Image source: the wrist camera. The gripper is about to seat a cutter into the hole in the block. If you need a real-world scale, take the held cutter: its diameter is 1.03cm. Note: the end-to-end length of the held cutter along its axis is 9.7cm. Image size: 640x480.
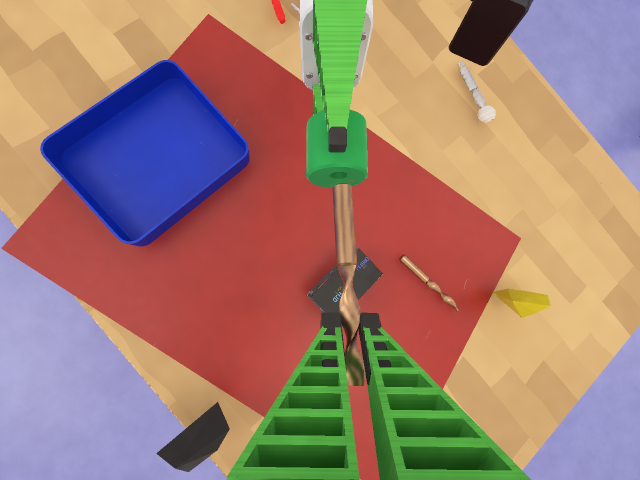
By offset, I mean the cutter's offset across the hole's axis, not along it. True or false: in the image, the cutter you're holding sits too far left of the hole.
False
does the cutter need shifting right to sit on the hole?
no
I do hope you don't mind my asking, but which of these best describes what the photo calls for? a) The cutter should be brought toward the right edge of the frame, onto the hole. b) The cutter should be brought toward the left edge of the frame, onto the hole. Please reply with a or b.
b
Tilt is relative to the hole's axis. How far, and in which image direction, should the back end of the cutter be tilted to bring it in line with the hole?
3° to the left
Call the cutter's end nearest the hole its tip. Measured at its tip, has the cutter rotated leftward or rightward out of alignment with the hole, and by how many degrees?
Leftward, 3°
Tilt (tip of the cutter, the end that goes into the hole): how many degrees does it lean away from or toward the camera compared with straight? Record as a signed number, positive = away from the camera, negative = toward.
6°
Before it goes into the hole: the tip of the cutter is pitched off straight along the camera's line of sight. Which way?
Away from the lens
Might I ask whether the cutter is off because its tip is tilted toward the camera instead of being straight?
No
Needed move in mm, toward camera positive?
-14.5 mm
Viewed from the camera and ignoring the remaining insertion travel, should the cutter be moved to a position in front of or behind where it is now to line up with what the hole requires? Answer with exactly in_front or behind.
behind
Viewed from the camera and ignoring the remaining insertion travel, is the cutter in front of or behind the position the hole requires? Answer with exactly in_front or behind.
in_front
